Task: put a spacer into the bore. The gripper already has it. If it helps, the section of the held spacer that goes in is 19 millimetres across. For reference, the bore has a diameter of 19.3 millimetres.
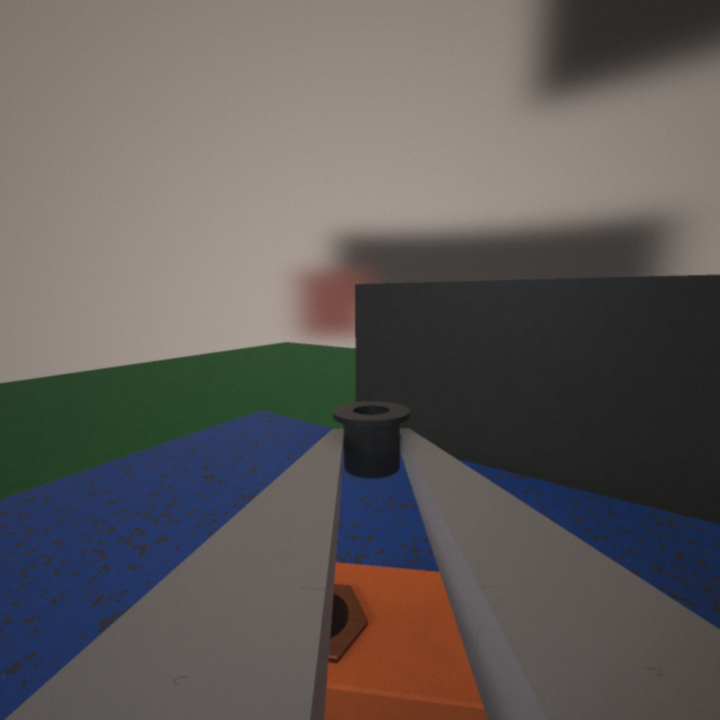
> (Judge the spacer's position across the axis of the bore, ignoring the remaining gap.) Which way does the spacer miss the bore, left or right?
right

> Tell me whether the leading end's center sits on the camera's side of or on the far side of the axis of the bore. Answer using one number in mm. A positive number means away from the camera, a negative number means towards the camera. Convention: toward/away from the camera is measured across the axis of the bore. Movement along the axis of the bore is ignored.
+3.3

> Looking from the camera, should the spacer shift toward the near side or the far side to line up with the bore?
Near side

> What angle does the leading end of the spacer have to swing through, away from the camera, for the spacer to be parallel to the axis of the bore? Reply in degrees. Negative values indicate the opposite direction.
+4

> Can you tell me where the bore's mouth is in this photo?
[321, 614]

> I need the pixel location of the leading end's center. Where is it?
[372, 466]

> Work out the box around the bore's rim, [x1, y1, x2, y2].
[294, 592, 348, 640]

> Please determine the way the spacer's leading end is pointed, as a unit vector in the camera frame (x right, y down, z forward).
[0.02, 0.99, 0.11]

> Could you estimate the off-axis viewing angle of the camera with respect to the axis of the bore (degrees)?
44°

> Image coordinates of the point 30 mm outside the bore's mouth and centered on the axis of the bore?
[320, 539]

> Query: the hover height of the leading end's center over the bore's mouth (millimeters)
54.5 mm

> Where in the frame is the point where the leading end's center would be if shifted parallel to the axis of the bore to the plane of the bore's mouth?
[371, 604]

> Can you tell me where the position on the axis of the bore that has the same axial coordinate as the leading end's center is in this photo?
[318, 472]

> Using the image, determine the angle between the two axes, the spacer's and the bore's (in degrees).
4°
